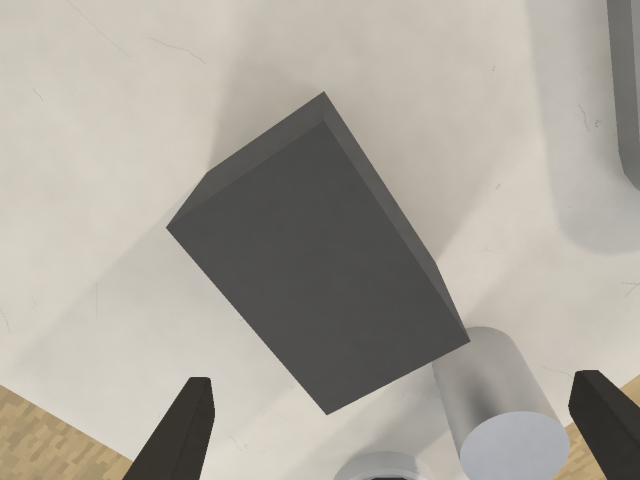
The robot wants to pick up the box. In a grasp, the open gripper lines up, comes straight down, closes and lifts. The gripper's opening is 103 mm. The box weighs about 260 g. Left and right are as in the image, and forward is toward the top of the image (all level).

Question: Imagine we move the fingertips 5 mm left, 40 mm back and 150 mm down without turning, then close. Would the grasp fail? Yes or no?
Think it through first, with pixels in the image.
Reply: Open fingertips: [260, 274] and [435, 271]
Their height above the table: 40 mm
Way in: a finger hits the box at [247, 309].
Answer: Yes
